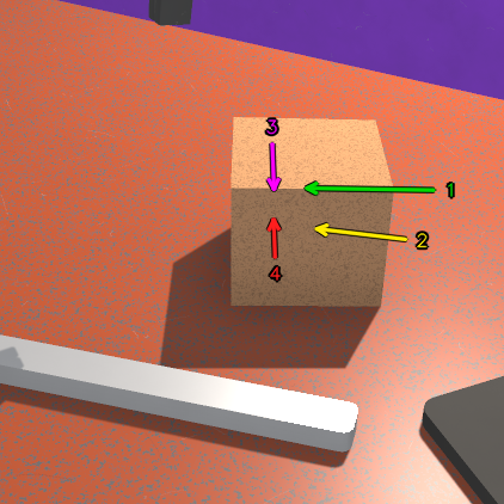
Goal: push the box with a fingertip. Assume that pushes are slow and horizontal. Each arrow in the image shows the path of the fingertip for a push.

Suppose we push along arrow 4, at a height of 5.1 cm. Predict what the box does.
It slides, and turns clockwise by about 10° (seen from above).
